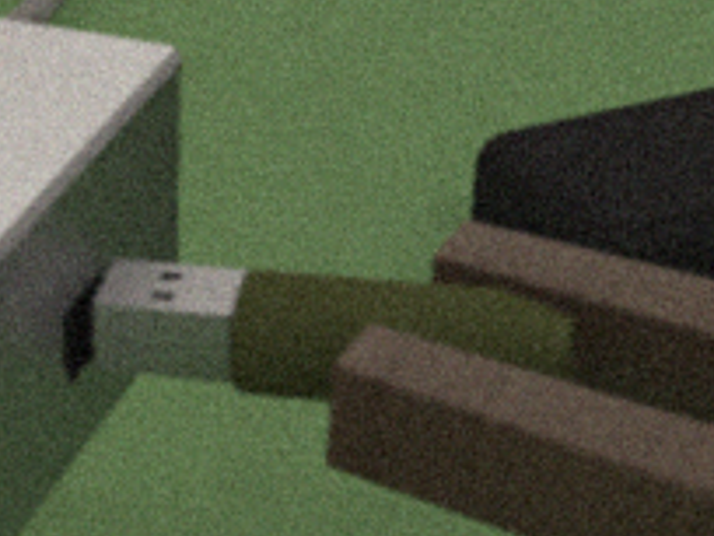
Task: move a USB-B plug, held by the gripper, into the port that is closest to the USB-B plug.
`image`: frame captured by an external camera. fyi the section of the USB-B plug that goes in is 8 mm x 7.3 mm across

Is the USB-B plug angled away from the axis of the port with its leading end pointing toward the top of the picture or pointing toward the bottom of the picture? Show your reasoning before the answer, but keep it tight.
Leading end at (103, 317)
30 mm back along its center line: (458, 350)
If it were straight, that would be at (447, 390)
The difference has a component of 42.4 px toward the top of the picture
At about 12.22 px/mm, that's 42.4 / 12.22 = 3.5 mm
Its rear end leans asin(3.5 / 30) = 7° that way, so its leading end points toward the bottom of the picture
=> Down
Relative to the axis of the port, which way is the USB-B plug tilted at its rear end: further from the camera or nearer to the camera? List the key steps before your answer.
If it were straight, the USB-B plug would be seen about 71° from end-on
It's seen about 78° from end-on
Its rear end leans 78 - 71 = 7° further from the camera, so its leading end points nearer to the camera
=> Further
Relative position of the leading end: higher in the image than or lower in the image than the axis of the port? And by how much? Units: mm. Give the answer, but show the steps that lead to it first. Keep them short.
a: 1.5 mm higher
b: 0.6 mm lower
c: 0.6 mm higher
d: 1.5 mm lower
Leading end at (103, 317), port at (82, 331)
Gap along the axis ≈ 1.1 mm
Pushed straight in, it lands at (91, 315)
Its miss has a component of 17.9 px toward the top of the picture
Scale that way ≈ 11.61 px/mm
Offset = 17.9 / 11.61 = 1.5 mm
=> a
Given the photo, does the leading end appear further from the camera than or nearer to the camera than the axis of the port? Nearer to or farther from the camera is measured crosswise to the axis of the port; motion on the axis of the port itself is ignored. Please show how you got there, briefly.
Leading end at (103, 317), port at (82, 331)
Gap along the axis ≈ 1.1 mm
Pushed straight in, it lands at (91, 315)
Its miss has a component of 5.9 px further from the camera
Scale that way ≈ 3.8 px/mm
Offset = 5.9 / 3.8 = 1.6 mm
=> Further
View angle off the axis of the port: 71°
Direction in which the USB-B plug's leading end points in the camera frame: [-0.95, -0.07, 0.32]
